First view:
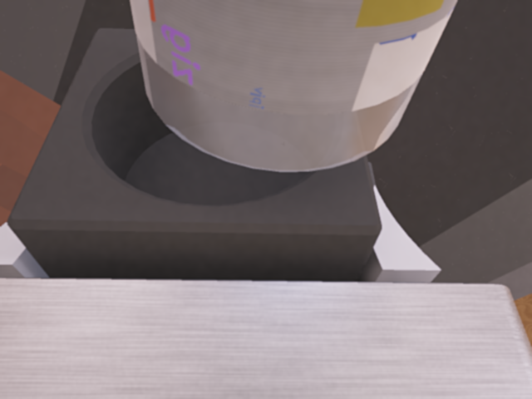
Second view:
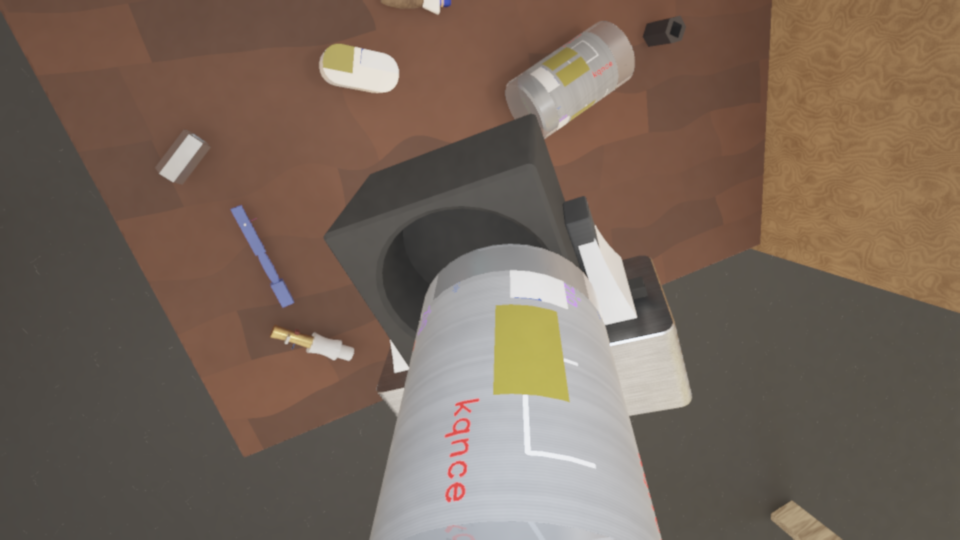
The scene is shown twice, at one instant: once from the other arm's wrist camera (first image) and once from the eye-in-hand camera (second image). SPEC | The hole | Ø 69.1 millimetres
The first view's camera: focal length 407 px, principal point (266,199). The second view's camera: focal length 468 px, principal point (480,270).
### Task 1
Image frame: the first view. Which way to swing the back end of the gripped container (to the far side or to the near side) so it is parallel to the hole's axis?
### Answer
Far side
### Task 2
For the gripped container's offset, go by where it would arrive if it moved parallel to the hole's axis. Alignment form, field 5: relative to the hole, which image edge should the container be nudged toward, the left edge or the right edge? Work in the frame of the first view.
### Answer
Left edge
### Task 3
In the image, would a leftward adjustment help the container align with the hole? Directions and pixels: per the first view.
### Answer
Yes
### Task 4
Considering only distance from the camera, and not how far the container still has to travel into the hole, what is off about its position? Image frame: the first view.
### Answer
It is too close to the camera
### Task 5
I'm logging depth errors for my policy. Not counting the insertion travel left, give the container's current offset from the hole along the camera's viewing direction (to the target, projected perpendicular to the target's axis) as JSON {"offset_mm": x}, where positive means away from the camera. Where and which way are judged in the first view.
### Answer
{"offset_mm": -7.0}
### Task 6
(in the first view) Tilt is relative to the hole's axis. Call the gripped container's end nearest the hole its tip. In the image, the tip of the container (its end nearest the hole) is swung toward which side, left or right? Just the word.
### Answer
left
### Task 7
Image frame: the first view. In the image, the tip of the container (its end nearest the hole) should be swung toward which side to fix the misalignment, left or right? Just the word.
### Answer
right
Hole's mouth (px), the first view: (216,104)
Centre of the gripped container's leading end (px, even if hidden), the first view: (275,80)
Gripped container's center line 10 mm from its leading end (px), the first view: (280,44)
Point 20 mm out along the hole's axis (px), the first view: (211,40)
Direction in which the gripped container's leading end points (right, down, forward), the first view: [-0.09, 0.60, 0.80]
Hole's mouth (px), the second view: (467,290)
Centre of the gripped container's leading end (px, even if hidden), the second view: (510,315)
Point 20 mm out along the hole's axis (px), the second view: (460,323)
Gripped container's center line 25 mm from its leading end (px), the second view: (511,365)
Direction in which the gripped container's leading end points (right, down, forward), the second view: [0.04, -0.57, 0.82]
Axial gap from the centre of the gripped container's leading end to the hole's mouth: 13.5 mm
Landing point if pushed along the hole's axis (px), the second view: (512,293)
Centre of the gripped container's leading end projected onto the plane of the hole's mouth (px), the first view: (272,122)
